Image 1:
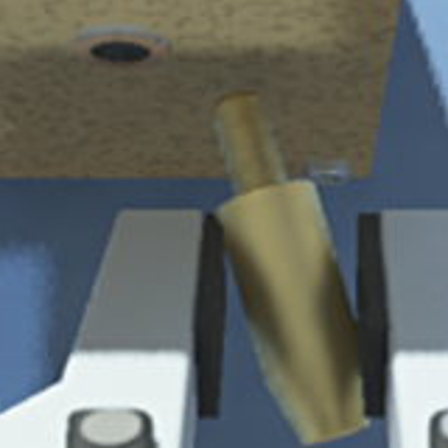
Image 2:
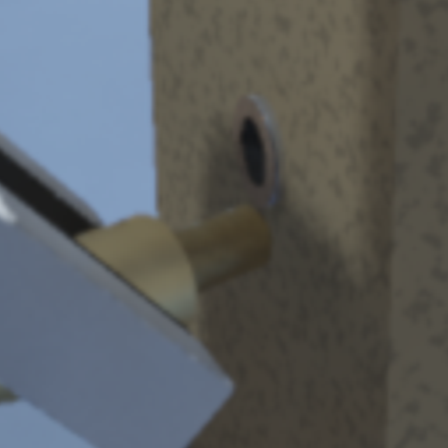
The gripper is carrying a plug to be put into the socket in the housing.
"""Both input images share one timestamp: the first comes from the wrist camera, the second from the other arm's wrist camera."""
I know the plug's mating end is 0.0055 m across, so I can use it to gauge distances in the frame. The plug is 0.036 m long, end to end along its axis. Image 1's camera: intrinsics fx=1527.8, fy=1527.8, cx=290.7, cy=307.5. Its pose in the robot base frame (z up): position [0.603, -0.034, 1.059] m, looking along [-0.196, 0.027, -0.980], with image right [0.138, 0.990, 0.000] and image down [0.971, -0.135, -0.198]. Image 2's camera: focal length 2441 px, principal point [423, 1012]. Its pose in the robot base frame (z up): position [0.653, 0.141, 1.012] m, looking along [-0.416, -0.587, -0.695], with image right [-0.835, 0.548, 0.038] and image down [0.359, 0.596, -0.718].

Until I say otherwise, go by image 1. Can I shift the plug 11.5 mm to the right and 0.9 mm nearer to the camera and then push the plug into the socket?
Not yet. That move goes the wrong way. Tilt the plug's back end 17 degrees to the left, pivoting on its leading end. Shift the plug 11.5 mm to the left and 0.9 mm nearer to the camera. Then guide it straight in.
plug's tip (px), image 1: [234, 98]
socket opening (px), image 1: [120, 51]
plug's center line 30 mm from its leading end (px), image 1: [319, 381]
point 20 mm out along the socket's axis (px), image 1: [116, 245]
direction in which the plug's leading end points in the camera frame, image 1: [-0.28, -0.95, 0.16]
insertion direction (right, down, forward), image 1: [0.00, -0.98, 0.20]
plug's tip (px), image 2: [258, 233]
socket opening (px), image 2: [253, 152]
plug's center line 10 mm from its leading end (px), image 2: [168, 269]
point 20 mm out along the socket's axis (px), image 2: [43, 187]
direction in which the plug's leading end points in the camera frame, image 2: [0.74, -0.47, 0.48]
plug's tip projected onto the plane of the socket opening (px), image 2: [303, 224]
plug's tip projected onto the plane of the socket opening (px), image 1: [234, 58]

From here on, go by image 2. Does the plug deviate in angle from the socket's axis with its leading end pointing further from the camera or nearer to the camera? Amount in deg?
further, 14 degrees

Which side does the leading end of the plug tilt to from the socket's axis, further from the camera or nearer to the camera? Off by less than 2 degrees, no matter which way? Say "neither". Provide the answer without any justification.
further

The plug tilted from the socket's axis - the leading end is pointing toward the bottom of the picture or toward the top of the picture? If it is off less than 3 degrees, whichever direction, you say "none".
up

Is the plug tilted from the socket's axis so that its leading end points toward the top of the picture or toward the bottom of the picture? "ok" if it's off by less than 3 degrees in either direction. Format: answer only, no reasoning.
up

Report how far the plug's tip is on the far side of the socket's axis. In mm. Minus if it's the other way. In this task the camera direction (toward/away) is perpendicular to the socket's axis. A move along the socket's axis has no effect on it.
-9.3

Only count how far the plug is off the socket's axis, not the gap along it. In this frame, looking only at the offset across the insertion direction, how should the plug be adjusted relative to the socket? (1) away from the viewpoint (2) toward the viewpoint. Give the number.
1
